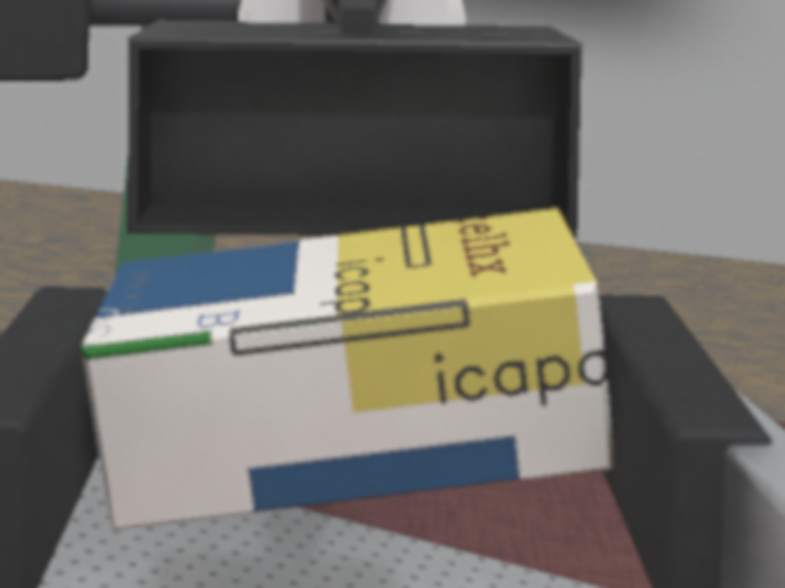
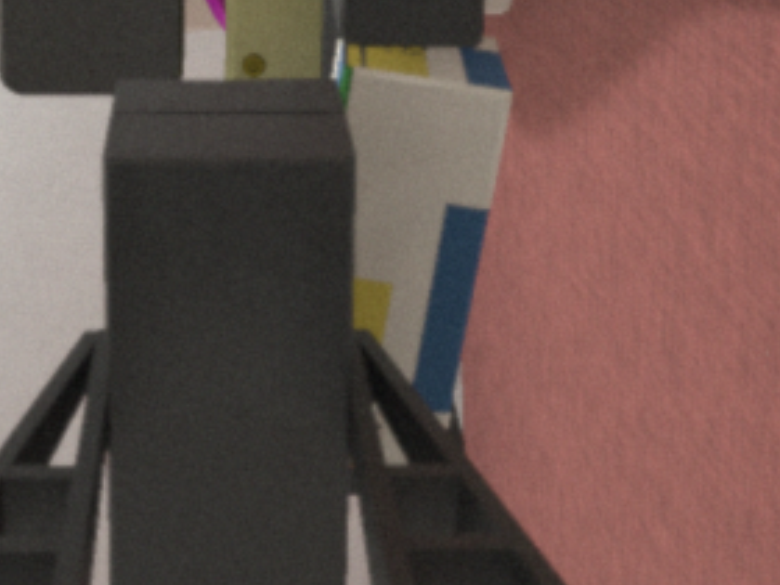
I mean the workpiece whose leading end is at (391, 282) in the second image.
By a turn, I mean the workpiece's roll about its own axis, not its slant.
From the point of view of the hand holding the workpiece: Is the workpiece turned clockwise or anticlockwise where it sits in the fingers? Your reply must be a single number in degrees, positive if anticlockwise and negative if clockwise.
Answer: 7.9
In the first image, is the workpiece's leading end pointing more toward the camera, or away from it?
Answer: away
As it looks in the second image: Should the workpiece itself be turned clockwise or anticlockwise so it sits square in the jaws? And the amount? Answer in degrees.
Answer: 7.9 degrees anticlockwise
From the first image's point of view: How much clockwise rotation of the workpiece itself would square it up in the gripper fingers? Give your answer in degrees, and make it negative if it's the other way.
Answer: 7.9
